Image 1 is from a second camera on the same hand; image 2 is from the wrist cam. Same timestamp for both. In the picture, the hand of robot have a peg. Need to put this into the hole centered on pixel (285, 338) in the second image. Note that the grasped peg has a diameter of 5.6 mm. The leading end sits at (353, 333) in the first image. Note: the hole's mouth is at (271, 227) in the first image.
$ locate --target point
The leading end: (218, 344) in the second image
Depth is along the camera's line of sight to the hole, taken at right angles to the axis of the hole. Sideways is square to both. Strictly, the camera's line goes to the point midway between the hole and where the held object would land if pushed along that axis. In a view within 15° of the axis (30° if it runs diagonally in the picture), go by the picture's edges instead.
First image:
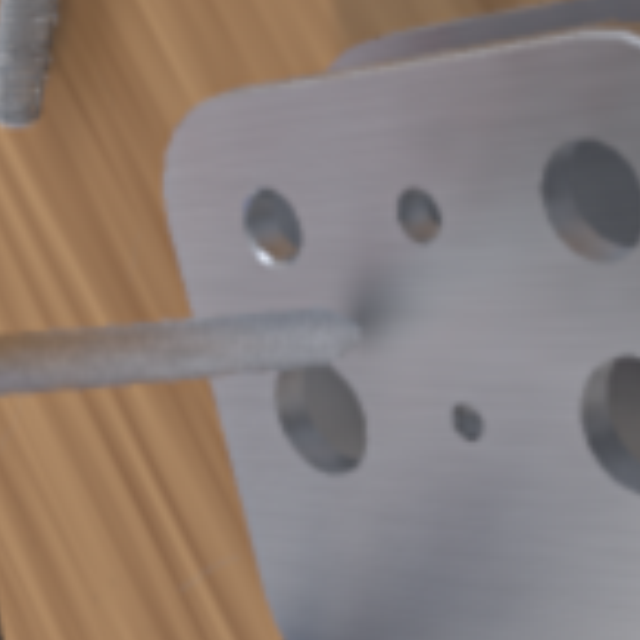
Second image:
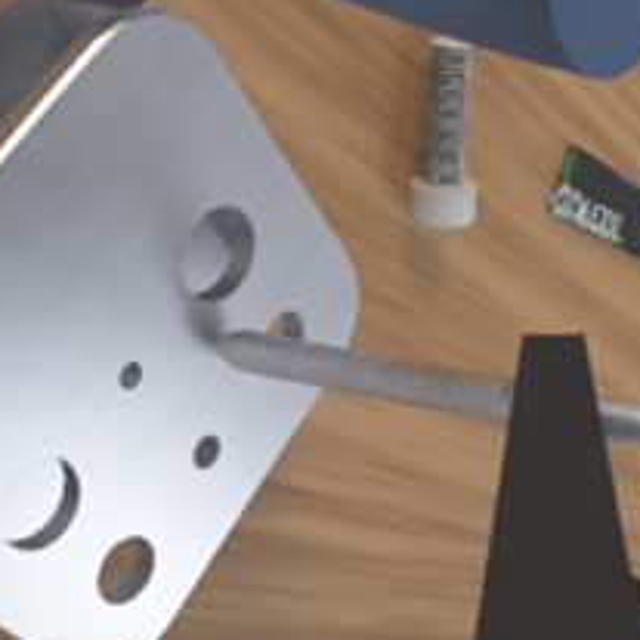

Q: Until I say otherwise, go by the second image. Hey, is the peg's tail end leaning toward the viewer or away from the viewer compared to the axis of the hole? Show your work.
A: If it were straight, the peg would be seen about 47° from end-on
It's seen about 67° from end-on
Its tail end leans 67 - 47 = 20° away from the viewer, so its leading end points toward the viewer
=> away

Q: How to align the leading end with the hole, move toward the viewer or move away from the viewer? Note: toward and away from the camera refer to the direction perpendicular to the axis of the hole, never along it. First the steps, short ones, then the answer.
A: The second image: leading end at (218, 344), hole at (285, 338)
The first image: leading end at (353, 333), hole at (271, 227)
Let g be the gap along the axis, d the offset away from the second image's camera, and s the offset downward in the second image
s ≈ 4.4 mm
In the second image it looks -7.9 mm out along the axis: 0.77 g + 0.64 d - 0.01 s = -7.9
In the first image it looks 12.4 mm across the axis (down is positive): -0.99 d - 0.11 s = 12.4
Solving: g = 0.6 mm, d = -13.0 mm
=> away

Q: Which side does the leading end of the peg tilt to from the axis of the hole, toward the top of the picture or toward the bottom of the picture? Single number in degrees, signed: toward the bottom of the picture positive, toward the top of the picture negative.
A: +11
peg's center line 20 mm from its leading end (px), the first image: (160, 351)
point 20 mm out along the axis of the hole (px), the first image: (118, 293)
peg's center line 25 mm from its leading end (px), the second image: (397, 380)
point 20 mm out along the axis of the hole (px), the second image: (393, 381)
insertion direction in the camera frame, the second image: [-0.85, -0.22, 0.48]
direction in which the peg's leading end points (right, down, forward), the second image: [-0.98, -0.15, 0.13]
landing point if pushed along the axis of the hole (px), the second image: (215, 343)
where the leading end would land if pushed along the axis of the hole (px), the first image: (358, 330)
